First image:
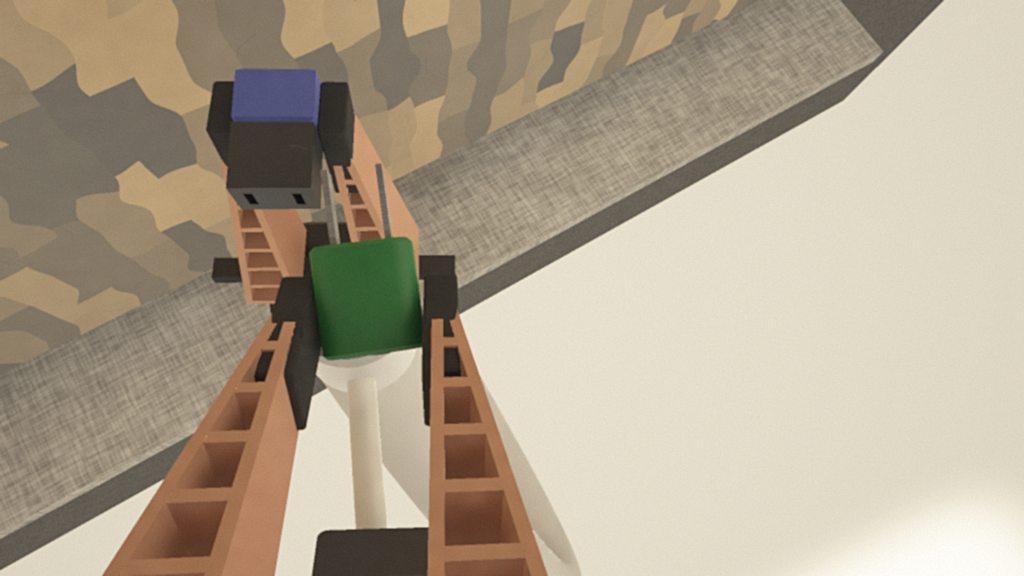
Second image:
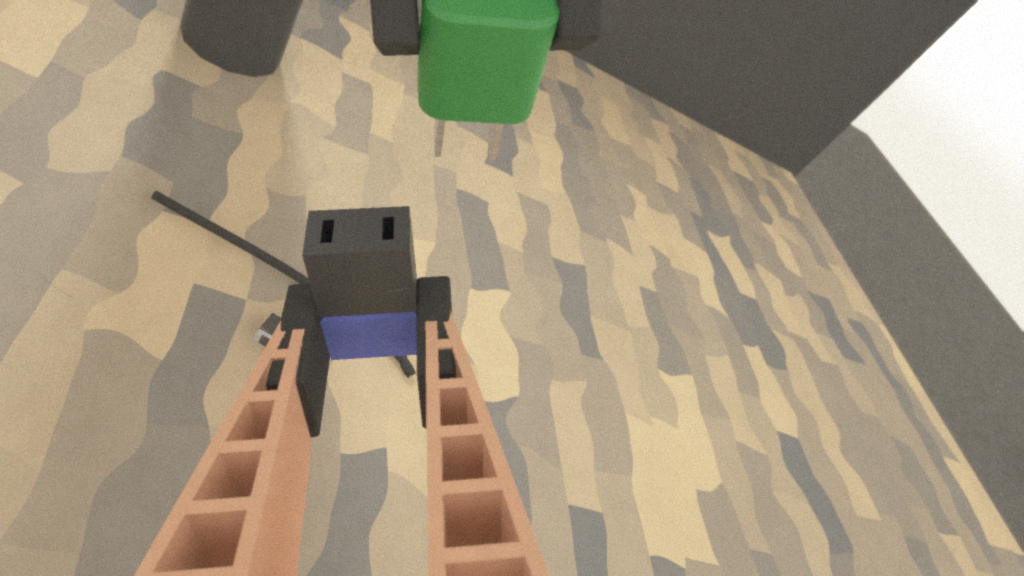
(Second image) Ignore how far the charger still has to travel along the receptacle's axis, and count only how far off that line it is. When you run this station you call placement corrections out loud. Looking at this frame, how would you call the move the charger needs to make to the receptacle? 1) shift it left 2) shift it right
1
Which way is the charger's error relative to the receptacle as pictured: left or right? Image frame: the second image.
Right
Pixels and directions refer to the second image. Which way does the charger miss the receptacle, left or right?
right
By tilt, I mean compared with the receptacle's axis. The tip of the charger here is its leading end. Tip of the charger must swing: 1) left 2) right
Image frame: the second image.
2
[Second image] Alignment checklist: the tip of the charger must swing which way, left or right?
right
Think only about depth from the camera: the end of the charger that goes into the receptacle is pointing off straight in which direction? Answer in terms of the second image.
Away from the camera
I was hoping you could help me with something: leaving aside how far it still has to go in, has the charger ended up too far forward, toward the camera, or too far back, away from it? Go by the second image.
back
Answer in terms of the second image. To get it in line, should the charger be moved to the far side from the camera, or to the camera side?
To the camera side, 22 mm.
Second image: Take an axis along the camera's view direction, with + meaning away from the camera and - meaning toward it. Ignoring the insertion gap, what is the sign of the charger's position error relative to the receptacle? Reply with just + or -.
+
